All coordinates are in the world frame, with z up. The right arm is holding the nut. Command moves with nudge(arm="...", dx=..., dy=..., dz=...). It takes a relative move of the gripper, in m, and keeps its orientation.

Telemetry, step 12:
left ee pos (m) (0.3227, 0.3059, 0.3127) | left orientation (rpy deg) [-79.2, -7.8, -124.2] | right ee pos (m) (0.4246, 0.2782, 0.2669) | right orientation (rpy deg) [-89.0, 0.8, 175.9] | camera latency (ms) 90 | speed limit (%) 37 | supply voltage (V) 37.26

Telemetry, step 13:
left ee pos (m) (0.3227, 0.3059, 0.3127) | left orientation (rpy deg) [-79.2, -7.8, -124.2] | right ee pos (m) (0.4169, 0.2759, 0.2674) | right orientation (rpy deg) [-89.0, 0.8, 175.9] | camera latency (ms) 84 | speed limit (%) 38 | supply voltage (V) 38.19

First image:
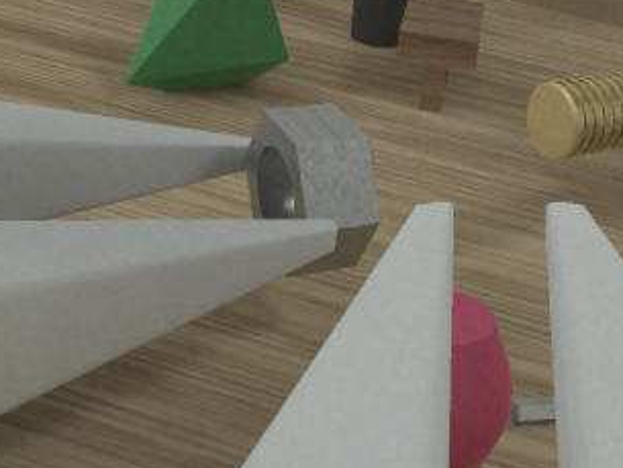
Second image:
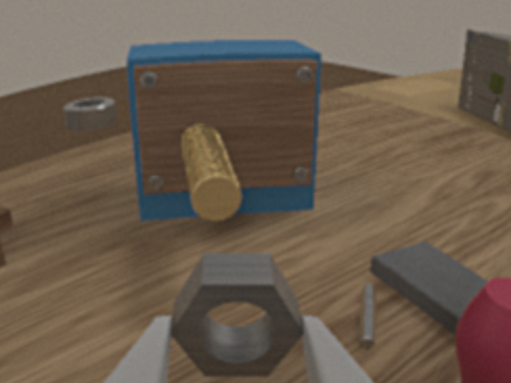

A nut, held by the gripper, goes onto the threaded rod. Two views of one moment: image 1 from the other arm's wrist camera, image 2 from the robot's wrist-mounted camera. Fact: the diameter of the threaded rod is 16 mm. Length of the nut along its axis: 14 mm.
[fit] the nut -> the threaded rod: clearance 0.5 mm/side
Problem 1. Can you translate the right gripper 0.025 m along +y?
nudge(arm="right", dx=0.0000, dy=0.0250, dz=0.0000)

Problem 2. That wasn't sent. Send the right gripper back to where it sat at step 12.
nudge(arm="right", dx=0.0077, dy=0.0023, dz=-0.0005)
